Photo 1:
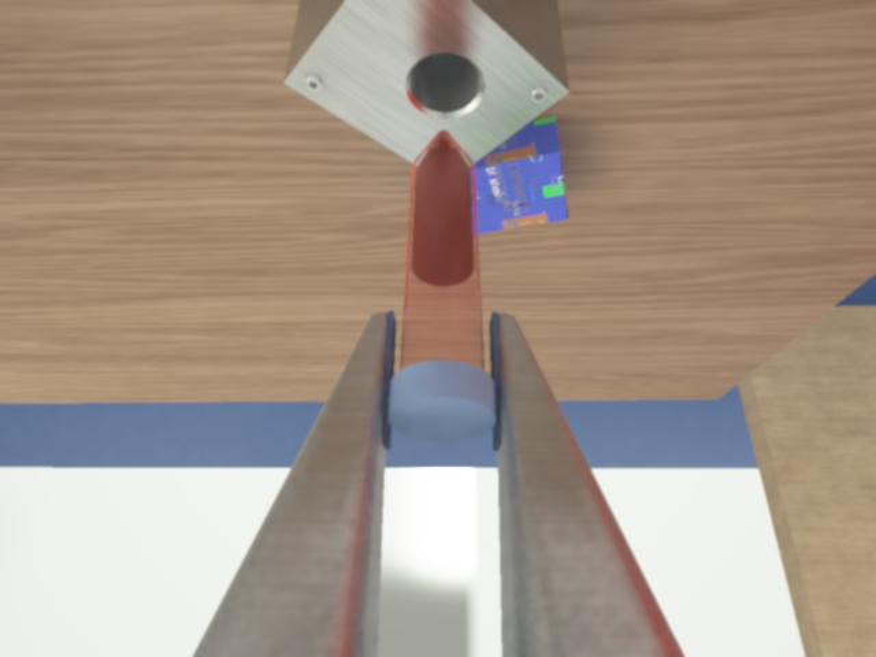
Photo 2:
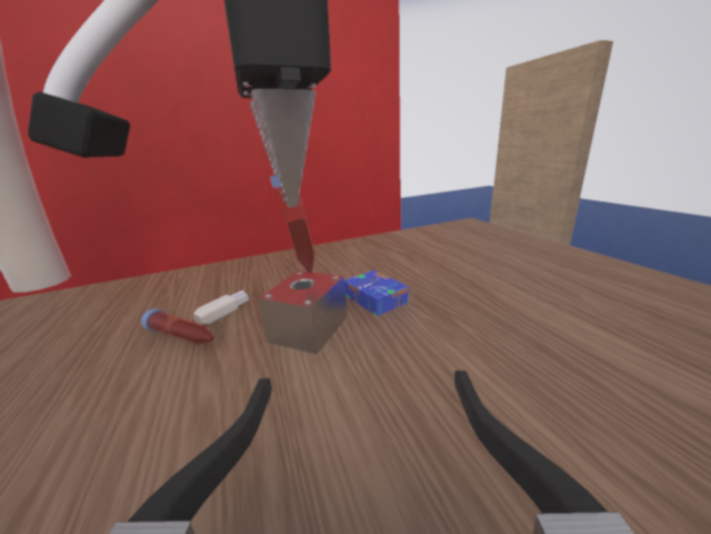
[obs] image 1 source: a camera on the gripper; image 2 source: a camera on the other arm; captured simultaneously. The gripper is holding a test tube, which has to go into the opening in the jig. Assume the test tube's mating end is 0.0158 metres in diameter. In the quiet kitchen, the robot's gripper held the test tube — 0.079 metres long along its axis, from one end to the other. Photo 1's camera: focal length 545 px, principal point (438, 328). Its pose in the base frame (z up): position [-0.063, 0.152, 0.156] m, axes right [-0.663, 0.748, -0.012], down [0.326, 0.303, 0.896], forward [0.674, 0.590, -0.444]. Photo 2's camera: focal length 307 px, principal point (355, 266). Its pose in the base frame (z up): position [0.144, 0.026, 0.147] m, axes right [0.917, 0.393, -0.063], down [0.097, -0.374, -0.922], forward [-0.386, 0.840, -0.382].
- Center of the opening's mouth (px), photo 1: (445, 87)
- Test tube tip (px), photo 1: (443, 136)
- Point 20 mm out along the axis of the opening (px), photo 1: (444, 147)
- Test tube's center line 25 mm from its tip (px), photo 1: (443, 205)
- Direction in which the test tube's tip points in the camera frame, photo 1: [0.01, -0.83, 0.55]
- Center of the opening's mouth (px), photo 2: (302, 284)
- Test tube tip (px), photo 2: (310, 272)
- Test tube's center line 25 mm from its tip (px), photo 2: (302, 244)
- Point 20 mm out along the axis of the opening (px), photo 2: (299, 261)
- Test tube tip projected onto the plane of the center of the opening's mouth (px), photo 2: (311, 282)
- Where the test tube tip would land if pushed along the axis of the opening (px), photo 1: (443, 111)

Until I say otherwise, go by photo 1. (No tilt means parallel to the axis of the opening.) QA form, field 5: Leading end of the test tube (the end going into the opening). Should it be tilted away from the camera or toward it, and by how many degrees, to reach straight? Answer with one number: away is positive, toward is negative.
-7°

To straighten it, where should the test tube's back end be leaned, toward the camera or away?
It should be leaned away from the camera.

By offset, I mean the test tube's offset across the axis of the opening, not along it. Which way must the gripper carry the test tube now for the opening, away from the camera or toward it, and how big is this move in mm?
Toward the camera, 7.6 mm.

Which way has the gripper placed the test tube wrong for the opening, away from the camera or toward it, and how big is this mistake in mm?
Away from the camera, 7.6 mm.
